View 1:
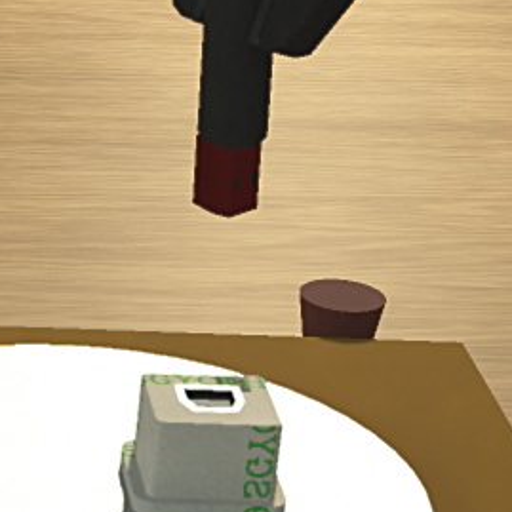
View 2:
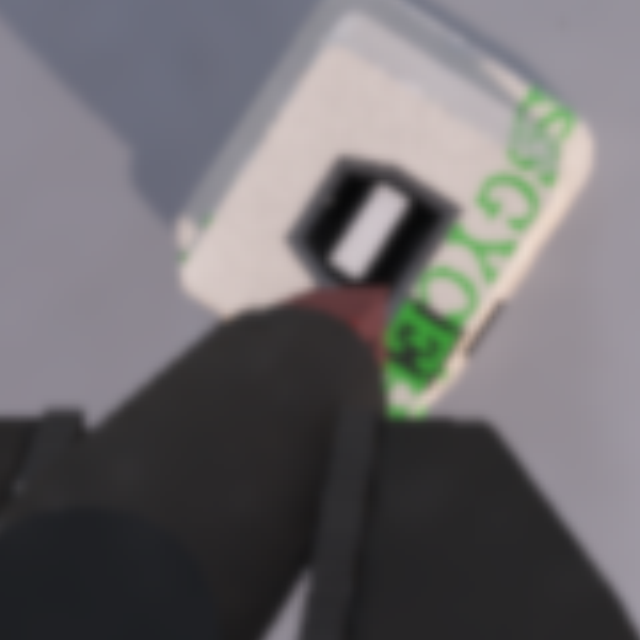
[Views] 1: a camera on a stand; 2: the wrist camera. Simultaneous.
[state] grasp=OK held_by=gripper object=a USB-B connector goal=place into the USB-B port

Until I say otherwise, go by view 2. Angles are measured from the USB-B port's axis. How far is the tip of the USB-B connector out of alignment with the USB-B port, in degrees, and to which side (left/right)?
2 degrees, right

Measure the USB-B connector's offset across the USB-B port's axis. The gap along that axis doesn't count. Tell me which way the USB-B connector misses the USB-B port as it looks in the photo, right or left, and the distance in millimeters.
Right, 0.6 millimeters

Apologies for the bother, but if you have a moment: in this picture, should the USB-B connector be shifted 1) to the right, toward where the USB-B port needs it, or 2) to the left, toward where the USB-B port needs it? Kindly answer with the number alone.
2

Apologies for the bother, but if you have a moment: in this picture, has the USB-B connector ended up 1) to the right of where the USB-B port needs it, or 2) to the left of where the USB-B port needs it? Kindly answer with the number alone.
1

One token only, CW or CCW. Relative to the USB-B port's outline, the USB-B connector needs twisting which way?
CW

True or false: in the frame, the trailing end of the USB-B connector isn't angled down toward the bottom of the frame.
True
